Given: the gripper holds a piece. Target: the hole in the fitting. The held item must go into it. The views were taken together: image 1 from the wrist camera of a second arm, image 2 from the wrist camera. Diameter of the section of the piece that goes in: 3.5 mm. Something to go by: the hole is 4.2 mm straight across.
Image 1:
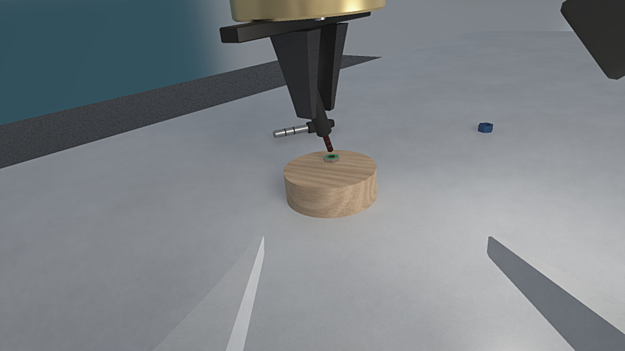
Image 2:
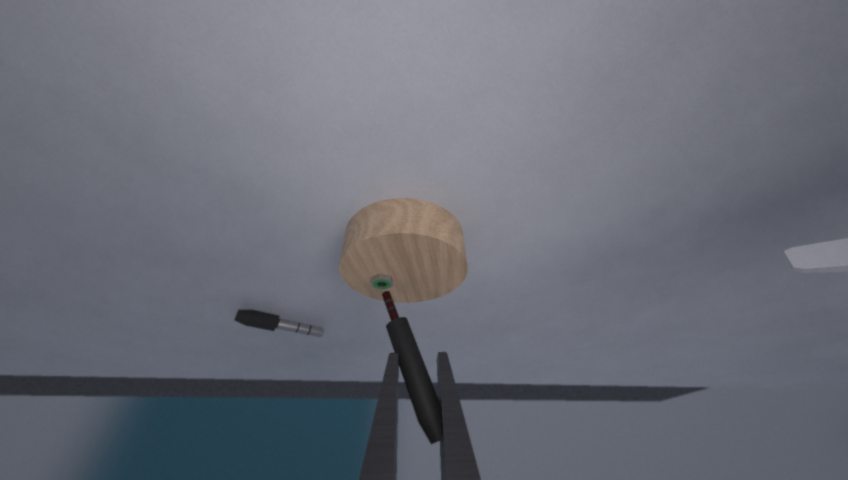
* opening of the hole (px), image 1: (331, 156)
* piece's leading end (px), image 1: (330, 150)
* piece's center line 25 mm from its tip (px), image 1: (318, 116)
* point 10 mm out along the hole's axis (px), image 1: (330, 140)
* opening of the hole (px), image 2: (381, 284)
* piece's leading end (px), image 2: (385, 292)
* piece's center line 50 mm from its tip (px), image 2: (433, 423)
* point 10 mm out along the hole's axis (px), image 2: (380, 306)
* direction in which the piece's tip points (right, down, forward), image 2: [-0.38, -0.74, 0.56]
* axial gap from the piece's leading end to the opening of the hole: 4 mm
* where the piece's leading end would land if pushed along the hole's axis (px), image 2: (386, 282)
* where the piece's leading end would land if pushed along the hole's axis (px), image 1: (331, 158)
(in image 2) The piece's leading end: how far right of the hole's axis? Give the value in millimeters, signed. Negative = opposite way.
2
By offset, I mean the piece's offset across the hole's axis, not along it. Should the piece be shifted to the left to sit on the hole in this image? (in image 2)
Yes
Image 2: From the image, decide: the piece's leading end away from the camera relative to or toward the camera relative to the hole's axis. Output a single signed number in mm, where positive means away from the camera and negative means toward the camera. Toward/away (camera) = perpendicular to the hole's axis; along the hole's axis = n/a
-1
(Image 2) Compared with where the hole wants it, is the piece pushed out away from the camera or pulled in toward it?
Pulled in
